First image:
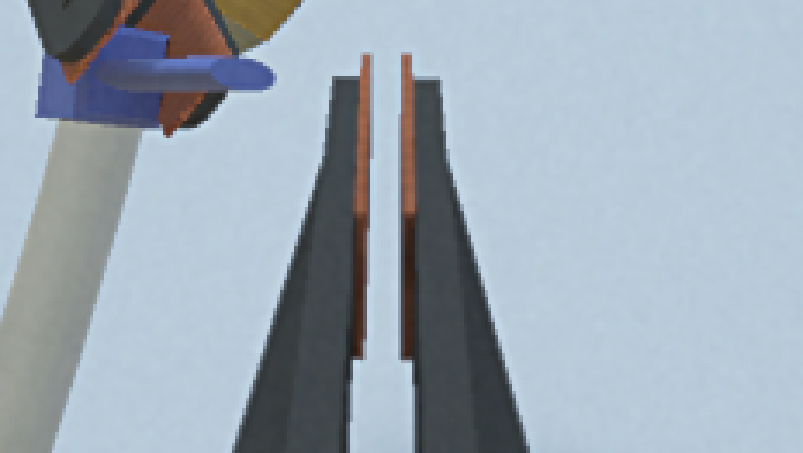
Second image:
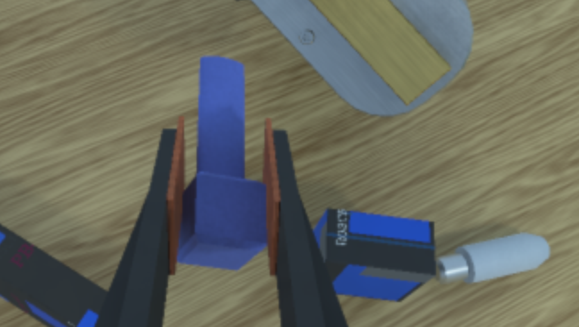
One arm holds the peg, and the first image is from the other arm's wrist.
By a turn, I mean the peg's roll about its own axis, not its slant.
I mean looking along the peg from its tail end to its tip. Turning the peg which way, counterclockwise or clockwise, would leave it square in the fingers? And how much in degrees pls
Counterclockwise, 20°
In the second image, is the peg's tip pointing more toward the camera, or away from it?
Away
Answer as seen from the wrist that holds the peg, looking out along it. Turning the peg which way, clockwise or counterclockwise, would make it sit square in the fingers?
Counterclockwise
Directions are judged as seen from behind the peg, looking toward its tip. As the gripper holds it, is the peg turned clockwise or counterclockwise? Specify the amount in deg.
Clockwise, 20°
